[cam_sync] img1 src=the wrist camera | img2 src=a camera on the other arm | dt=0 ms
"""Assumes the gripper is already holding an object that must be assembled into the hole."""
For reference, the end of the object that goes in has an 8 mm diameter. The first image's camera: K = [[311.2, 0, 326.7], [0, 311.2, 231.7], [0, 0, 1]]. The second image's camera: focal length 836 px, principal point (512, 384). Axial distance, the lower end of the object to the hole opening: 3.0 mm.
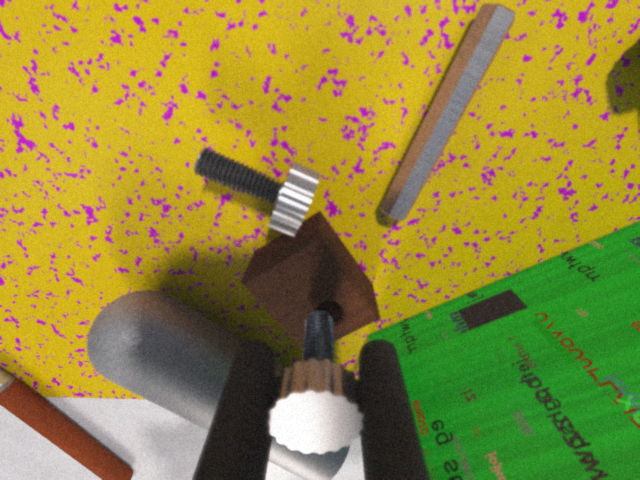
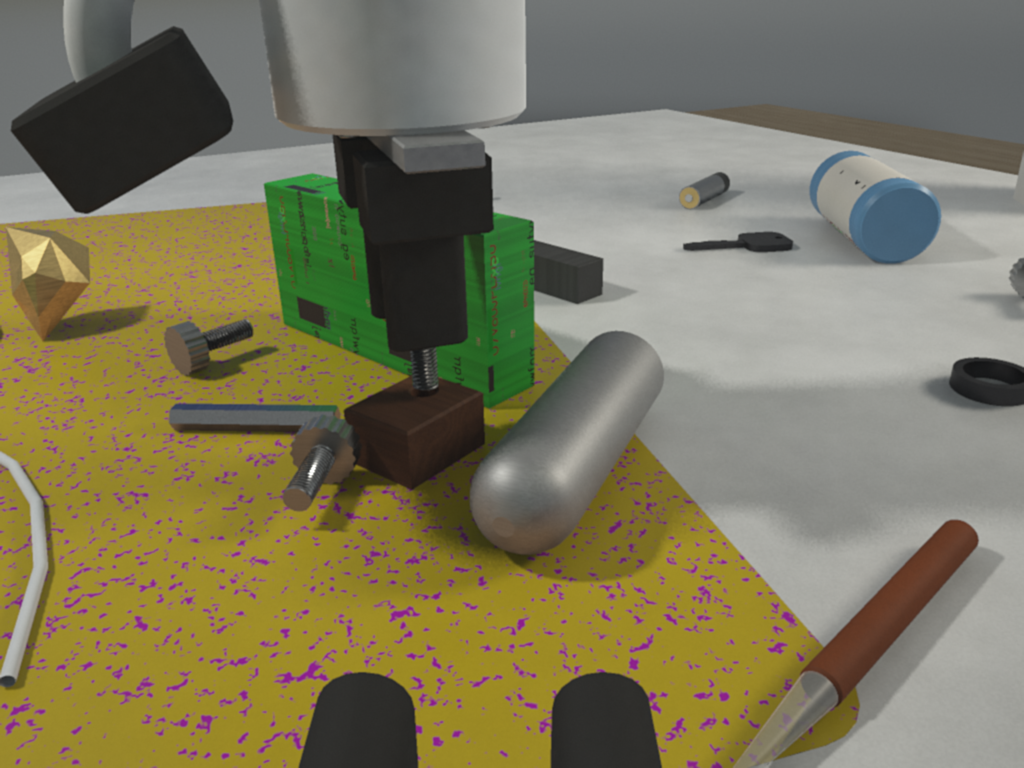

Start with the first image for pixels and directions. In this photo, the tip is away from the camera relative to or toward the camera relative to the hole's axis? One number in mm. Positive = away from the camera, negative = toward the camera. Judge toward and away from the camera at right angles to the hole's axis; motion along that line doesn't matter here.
0
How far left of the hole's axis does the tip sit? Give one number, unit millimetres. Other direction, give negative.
3
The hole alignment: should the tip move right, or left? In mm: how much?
3 mm right
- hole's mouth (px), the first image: (329, 313)
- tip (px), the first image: (319, 320)
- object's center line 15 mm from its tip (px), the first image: (317, 363)
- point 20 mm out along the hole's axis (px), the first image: (330, 370)
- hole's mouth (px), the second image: (423, 390)
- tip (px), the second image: (425, 385)
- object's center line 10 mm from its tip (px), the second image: (423, 355)
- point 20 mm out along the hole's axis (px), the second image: (419, 329)
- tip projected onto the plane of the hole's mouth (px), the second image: (426, 394)
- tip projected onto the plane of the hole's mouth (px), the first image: (319, 313)
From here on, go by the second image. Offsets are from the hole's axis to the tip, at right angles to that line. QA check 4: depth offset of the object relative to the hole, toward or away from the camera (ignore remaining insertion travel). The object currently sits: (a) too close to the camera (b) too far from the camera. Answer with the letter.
a
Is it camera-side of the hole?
Yes.
